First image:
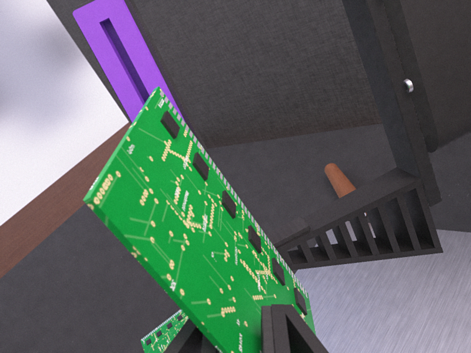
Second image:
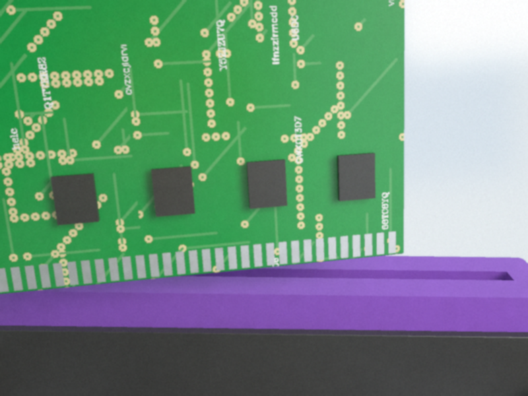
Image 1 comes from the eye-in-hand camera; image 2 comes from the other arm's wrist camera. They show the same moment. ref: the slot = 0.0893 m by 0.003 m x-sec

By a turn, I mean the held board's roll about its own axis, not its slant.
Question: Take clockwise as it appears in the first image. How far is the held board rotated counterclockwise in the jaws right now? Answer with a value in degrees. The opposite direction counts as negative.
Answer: 31
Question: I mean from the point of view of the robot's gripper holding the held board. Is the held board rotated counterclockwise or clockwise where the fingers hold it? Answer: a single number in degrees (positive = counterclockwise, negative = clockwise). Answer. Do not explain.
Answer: 31
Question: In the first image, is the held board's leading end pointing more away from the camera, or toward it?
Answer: Away
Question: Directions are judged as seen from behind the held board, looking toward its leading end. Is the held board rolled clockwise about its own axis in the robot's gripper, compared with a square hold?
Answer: No
